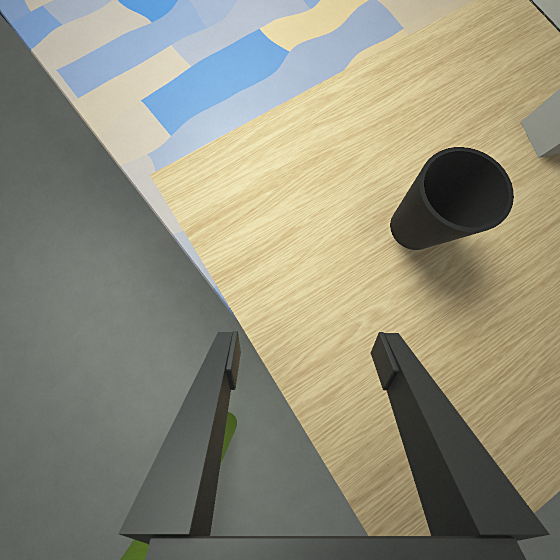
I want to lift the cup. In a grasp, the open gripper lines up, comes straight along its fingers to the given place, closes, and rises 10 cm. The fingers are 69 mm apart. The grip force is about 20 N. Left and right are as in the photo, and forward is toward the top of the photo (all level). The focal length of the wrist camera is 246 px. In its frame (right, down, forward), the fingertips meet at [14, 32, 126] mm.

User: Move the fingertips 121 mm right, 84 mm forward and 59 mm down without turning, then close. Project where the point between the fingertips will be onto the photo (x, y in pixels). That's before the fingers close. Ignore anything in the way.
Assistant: [444, 232]

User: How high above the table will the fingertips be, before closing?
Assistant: 43 mm

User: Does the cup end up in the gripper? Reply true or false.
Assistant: false
